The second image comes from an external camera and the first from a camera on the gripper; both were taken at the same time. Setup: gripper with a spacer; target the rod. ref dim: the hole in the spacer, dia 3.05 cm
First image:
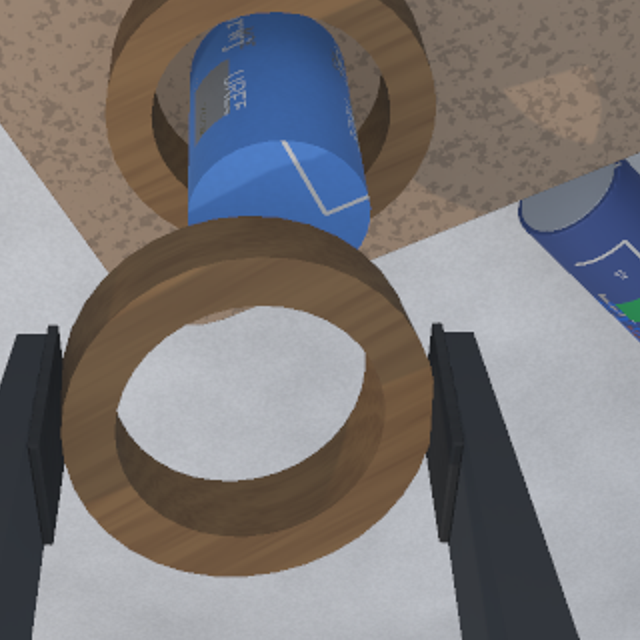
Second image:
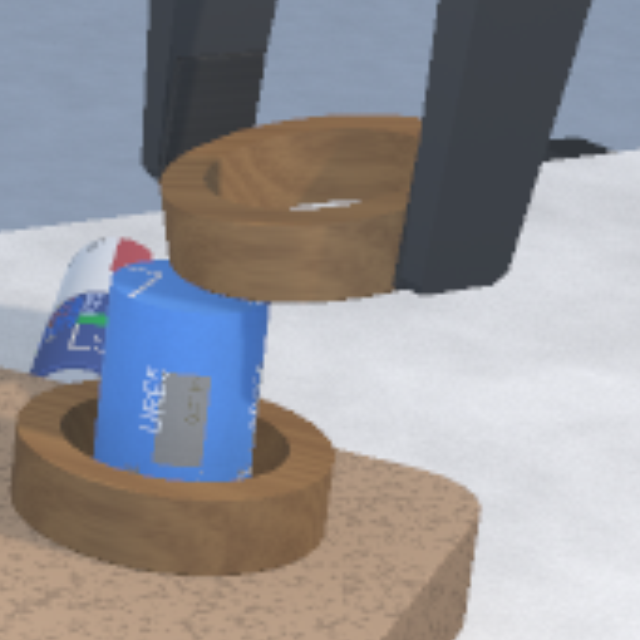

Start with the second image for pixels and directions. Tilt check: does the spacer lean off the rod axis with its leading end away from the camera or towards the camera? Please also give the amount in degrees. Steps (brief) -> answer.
If it were straight, the spacer would be seen about 73° from end-on
It's seen about 69° from end-on
Its tail end leans 73 - 69 = 4° towards the camera, so its leading end points away from the camera
So: Away, 4°
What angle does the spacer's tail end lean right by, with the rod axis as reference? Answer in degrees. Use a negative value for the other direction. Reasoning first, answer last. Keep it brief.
Leading end at [327, 242]
10 mm back along its center line: [320, 172]
If it were straight, that would be at [336, 170]
The difference has a component of 16.0 px left
At about 7.74 px/mm, that's 16.0 / 7.74 = 2.1 mm
Its tail end leans asin(2.1 / 10) = 12° that way, so its leading end points right
So: -12
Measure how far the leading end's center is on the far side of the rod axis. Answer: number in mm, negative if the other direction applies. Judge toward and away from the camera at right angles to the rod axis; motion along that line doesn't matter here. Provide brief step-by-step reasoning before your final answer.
The second image: leading end at [327, 242], rod at [190, 286]
The first image: leading end at [239, 375], rod at [279, 217]
Let g be the gap along the axis, d the offset away from the second image's camera, and s the offset to the right in the second image
s ≈ 17.0 mm
In the second image it looks 7.8 mm out along the axis: 0.95 g + 0.32 d - 0.01 s = 7.8
In the first image it looks -6.2 mm across the axis (right is positive): 0.63 d - 0.78 s = -6.2
Solving: g = 4.6 mm, d = 11.2 mm
So: 11.2
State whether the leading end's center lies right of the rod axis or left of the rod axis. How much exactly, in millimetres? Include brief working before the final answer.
Leading end at [327, 242], rod at [190, 286]
Gap along the axis ≈ 4.7 mm
Pushed straight on, it lands at [323, 275]
Its miss has a component of 130.8 px right
Scale that way ≈ 7.69 px/mm
Offset = 130.8 / 7.69 = 17.0 mm
So: Right, 17.0 mm
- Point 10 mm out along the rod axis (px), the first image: [283, 272]
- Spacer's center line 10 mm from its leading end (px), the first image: [251, 422]
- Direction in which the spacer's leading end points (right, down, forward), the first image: [-0.14, -0.39, 0.91]
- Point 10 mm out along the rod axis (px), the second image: [198, 213]
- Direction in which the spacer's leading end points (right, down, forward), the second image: [0.16, 0.93, 0.32]
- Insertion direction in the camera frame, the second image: [-0.05, 0.95, 0.30]
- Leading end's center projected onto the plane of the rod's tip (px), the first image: [239, 348]
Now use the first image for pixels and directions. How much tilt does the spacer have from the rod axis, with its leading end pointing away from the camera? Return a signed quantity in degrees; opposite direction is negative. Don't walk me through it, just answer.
11
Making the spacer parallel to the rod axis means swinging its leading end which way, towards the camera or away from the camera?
Towards
